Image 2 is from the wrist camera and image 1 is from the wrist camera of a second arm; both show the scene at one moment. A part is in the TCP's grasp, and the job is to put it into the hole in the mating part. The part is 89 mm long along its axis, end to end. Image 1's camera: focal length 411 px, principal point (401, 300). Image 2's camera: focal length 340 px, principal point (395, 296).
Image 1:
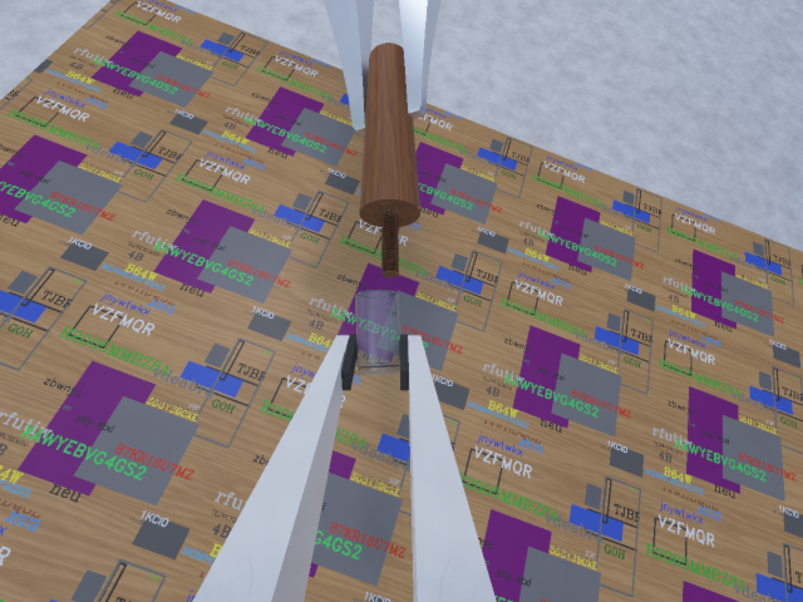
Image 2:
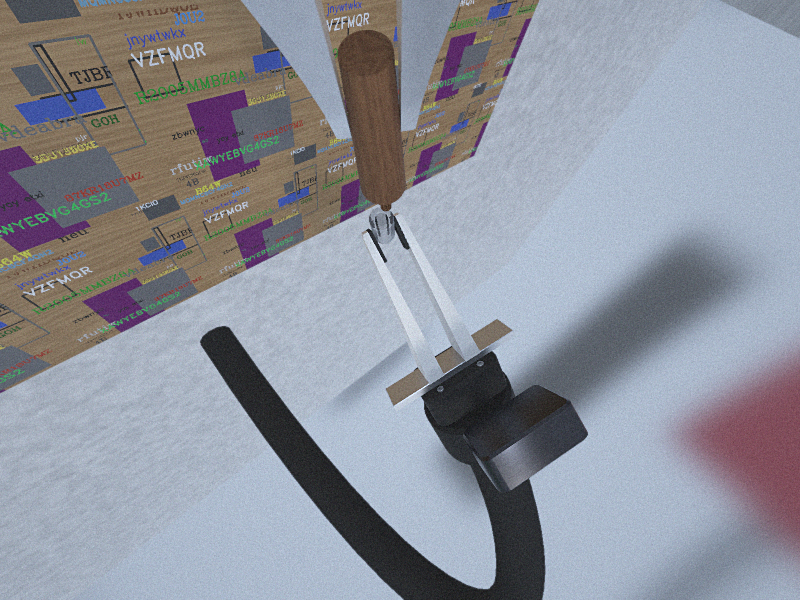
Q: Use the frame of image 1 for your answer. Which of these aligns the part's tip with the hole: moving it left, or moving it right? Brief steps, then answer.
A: Leading end at (390, 275), hole at (376, 294)
Gap along the axis ≈ 6.8 mm
Pushed straight in, it lands at (391, 294)
Its miss has a component of 14.3 px right
Scale that way ≈ 3.06 px/mm
Offset = 14.3 / 3.06 = 4.7 mm
Final answer: Left
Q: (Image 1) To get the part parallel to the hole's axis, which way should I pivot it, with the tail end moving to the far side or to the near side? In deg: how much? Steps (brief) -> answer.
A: Leading end at (390, 275)
50 mm back along its center line: (389, 145)
If it were straight, that would be at (385, 139)
The difference has a component of 5.7 px to the far side
At about 1.6 px/mm, that's 5.7 / 1.6 = 3.6 mm
Its tail end leans asin(3.6 / 50) = 4° that way, so its leading end points to the near side
Final answer: 4° to the near side
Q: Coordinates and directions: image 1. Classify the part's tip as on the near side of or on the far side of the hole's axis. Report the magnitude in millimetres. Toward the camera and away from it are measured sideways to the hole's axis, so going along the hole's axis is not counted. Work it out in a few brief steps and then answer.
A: Image 1: leading end at (390, 275), hole at (376, 294)
Image 2: leading end at (386, 206), hole at (381, 218)
Let g be the gap along the axis, d the offset away from image 1's camera, and s the offset to the right in image 1
s ≈ 4.7 mm
In image 1 it looks 6.3 mm out along the axis: 0.98 g - 0.22 d = 6.3
In image 2 it looks 5.7 mm out along the axis: 0.36 g + 0.86 d + 0.37 s = 5.7
Solving: g = 6.8 mm, d = 1.8 mm
Final answer: 1.8 mm to the far side
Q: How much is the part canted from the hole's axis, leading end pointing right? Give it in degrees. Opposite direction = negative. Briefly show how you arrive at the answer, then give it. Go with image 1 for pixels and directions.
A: Leading end at (390, 275)
50 mm back along its center line: (389, 145)
If it were straight, that would be at (385, 139)
The difference has a component of 4.3 px right
At about 2.77 px/mm, that's 4.3 / 2.77 = 1.6 mm
Its tail end leans asin(1.6 / 50) = 2° that way, so its leading end points left
Final answer: -2
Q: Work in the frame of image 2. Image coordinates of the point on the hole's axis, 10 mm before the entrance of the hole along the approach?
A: (380, 211)
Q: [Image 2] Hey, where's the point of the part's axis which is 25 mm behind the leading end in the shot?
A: (382, 180)
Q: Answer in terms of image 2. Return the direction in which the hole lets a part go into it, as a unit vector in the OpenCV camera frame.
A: [0.02, 0.14, 0.99]
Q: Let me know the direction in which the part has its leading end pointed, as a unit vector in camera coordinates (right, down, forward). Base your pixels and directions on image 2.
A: [0.04, 0.21, 0.98]
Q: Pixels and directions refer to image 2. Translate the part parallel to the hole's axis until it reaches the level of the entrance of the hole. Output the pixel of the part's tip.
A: (386, 211)
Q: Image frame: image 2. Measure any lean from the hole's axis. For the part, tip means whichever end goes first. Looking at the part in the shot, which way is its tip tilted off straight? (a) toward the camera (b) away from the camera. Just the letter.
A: a
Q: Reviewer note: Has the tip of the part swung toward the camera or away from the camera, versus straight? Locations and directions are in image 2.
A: The tip has swung 4° toward the camera.
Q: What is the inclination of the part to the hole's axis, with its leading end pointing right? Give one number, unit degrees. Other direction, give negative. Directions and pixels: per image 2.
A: 0
